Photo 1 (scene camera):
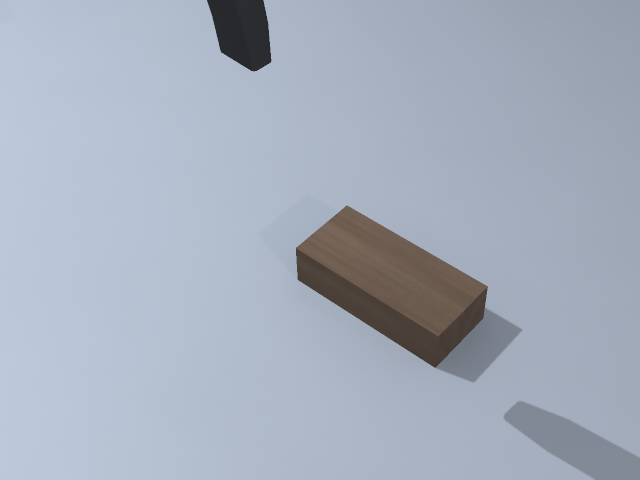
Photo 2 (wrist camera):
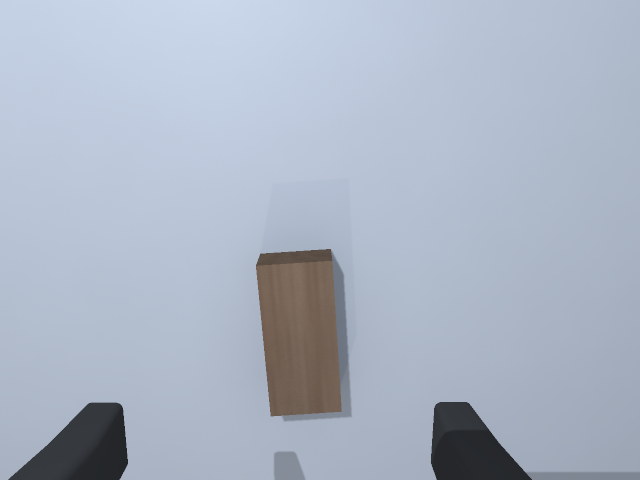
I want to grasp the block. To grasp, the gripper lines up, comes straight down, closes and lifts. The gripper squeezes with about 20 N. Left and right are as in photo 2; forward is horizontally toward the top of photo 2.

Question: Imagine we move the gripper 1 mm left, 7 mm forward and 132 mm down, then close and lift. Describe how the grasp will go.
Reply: It's held firmly, and lifts cleanly.
